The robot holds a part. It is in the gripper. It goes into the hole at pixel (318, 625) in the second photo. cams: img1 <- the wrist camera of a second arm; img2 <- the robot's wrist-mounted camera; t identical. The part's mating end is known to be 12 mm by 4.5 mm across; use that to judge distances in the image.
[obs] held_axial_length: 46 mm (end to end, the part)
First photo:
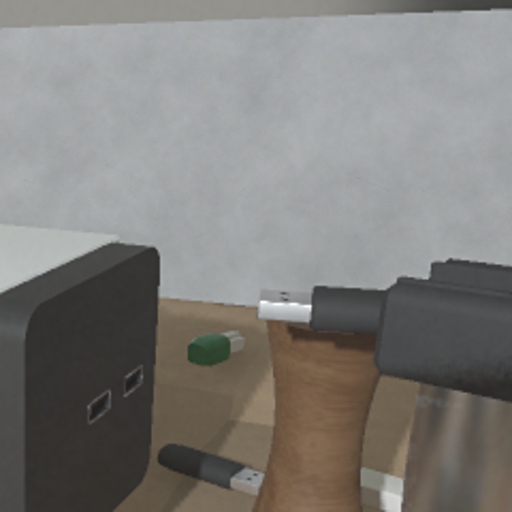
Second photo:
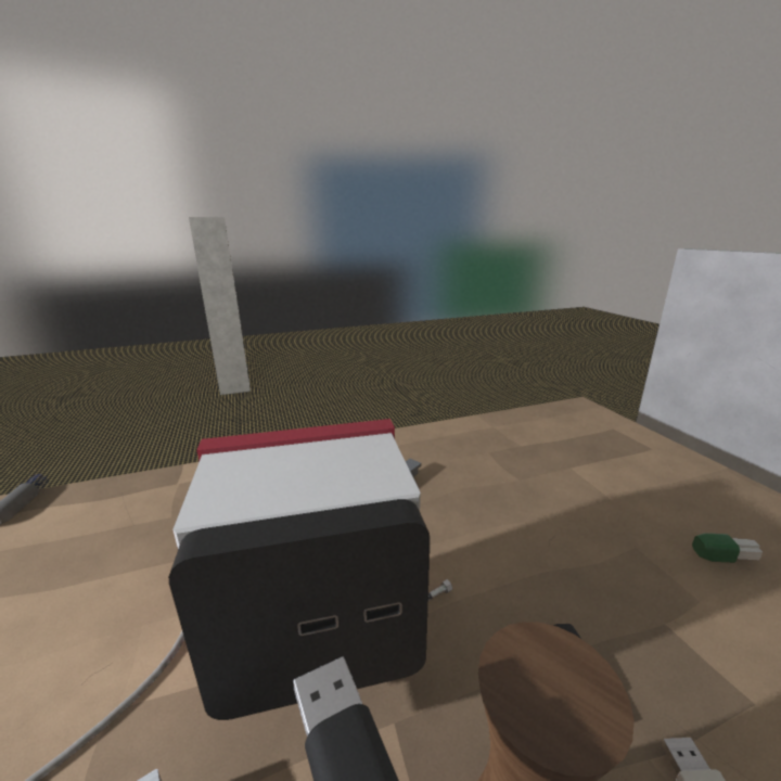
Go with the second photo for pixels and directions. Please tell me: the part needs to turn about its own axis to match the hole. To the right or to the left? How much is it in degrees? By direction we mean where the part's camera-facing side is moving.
Left, 1°
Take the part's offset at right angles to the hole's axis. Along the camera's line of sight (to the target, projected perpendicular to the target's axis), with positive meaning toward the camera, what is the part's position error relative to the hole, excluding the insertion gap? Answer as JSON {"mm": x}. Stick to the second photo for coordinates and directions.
{"mm": 35}
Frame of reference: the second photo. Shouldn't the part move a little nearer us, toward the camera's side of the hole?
No
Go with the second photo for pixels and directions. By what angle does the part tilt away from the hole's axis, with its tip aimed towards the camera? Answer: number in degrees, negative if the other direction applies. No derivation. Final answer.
0
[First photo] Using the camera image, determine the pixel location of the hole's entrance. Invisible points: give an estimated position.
[99, 406]
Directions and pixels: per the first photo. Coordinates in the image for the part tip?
[258, 303]
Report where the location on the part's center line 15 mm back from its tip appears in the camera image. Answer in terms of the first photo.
[324, 308]
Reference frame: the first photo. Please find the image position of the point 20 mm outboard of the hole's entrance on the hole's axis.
[167, 420]
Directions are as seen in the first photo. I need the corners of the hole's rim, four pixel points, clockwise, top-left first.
[90, 405], [109, 391], [108, 407], [89, 422]
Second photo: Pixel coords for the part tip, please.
[319, 673]
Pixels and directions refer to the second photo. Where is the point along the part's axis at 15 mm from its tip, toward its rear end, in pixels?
[342, 741]
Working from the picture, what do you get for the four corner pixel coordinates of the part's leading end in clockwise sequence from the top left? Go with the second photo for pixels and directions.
[293, 679], [343, 655], [344, 668], [294, 692]
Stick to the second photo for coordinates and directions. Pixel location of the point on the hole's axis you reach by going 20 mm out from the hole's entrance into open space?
[322, 682]
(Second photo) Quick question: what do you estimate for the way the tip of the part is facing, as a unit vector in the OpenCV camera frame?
[-0.45, -0.34, 0.82]
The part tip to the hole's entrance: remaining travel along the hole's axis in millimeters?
41 mm
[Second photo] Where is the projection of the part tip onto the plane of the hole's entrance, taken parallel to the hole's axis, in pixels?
[311, 547]
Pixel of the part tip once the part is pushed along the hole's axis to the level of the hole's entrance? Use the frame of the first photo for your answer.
[104, 284]
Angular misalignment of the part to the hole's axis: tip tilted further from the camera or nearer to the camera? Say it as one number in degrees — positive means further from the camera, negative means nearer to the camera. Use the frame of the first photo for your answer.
-13
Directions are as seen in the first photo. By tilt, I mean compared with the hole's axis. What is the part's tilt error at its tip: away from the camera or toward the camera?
The tip is off by 13° toward the camera.
